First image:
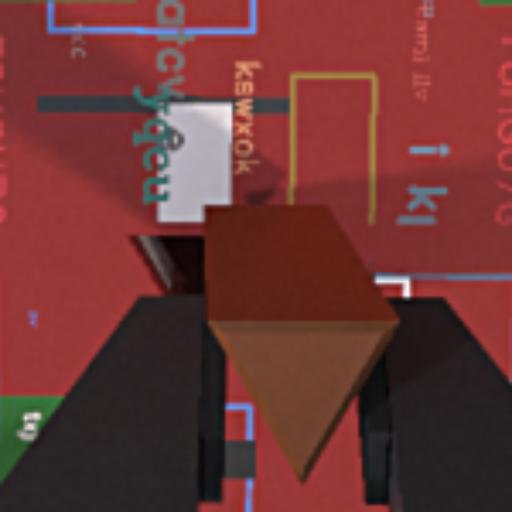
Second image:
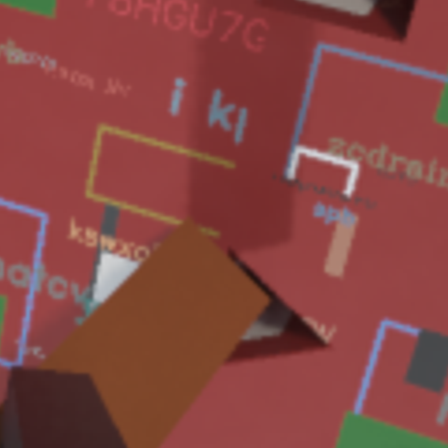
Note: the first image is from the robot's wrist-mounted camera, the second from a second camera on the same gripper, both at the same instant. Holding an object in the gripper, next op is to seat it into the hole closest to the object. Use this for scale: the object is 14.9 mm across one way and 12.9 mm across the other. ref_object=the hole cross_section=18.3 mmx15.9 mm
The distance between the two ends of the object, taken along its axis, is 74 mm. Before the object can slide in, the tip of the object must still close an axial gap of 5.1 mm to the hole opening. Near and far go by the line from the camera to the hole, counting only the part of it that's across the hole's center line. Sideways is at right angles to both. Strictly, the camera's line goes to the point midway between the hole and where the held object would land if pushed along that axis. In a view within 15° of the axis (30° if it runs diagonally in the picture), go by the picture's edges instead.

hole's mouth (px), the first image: (203, 278)
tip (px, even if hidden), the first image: (264, 238)
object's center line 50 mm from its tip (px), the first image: (287, 319)
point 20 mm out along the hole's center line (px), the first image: (203, 320)
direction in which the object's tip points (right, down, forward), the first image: [-0.04, -0.05, 1.00]
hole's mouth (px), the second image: (251, 321)
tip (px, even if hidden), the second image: (209, 275)
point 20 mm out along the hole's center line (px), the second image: (212, 391)
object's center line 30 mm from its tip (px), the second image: (123, 374)
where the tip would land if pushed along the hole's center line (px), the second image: (219, 260)
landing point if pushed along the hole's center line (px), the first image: (262, 230)
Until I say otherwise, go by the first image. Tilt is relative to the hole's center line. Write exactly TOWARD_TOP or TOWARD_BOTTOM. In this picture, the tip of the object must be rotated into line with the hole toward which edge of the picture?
TOWARD_TOP
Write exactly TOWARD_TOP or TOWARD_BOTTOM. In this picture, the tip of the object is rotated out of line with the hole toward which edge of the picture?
TOWARD_BOTTOM
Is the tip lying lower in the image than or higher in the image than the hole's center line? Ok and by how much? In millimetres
higher, 6.0 mm
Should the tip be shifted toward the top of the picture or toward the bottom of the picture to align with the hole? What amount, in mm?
down, 6.0 mm
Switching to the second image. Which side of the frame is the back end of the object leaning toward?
Left
